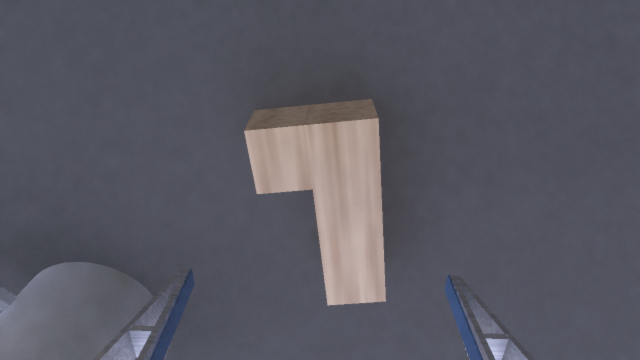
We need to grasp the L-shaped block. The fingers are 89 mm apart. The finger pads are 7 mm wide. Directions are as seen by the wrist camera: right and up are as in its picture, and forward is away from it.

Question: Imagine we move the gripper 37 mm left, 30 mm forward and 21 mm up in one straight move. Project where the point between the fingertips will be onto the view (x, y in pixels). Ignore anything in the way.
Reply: (232, 214)

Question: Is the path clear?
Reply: No
